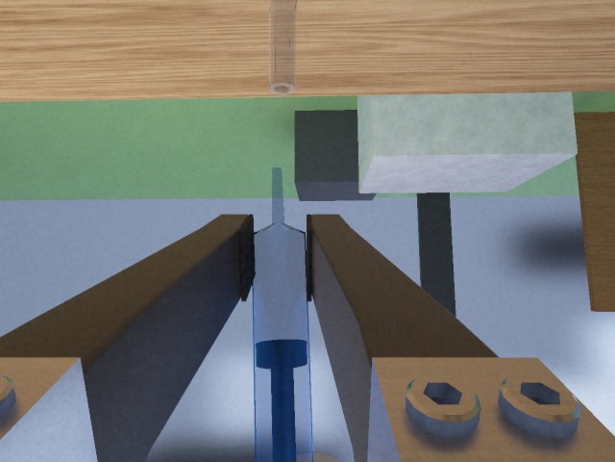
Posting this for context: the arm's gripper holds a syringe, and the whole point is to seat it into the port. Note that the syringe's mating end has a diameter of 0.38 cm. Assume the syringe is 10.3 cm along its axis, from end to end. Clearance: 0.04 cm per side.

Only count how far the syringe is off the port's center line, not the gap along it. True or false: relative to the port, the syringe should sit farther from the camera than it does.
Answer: False

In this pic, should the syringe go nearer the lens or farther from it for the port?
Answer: Nearer

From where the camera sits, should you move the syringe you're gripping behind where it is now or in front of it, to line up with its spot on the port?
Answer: In front

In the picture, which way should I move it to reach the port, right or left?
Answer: right

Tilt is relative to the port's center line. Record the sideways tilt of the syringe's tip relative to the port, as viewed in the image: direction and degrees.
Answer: Left, 2°

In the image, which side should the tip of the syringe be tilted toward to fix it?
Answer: Right

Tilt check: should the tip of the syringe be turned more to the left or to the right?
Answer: right
